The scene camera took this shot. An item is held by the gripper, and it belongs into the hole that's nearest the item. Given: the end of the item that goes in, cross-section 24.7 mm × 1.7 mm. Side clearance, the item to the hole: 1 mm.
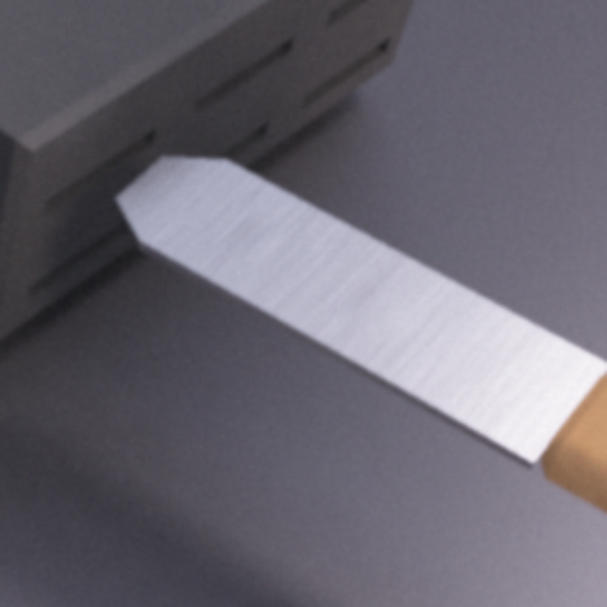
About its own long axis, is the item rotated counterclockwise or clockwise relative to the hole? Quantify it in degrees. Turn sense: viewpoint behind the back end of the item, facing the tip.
0°
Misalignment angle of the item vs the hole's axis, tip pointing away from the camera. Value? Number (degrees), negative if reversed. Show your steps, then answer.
If it were straight, the item would be seen about 67° from end-on
It's seen about 72° from end-on
Its back end leans 72 - 67 = 5° away from the camera, so its tip points towards the camera
=> -5
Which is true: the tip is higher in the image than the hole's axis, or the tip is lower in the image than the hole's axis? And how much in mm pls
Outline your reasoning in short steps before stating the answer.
Tip at [139, 179], hole at [100, 172]
Gap along the axis ≈ 7.0 mm
Pushed straight in, it lands at [104, 156]
Its miss has a component of 15.4 px up in the image
Scale that way ≈ 6.56 px/mm
Offset = 15.4 / 6.56 = 2.3 mm
=> Higher, 2.3 mm
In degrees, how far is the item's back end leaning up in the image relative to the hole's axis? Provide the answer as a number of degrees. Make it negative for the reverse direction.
5
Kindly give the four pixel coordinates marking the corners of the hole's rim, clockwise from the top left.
[46, 200], [157, 127], [152, 145], [42, 218]
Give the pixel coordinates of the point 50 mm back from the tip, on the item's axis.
[431, 339]
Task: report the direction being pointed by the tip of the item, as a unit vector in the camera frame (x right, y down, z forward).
[-0.77, -0.49, 0.40]
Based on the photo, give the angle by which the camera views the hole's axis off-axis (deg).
66°
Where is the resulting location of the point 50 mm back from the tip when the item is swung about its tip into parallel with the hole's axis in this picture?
[410, 360]
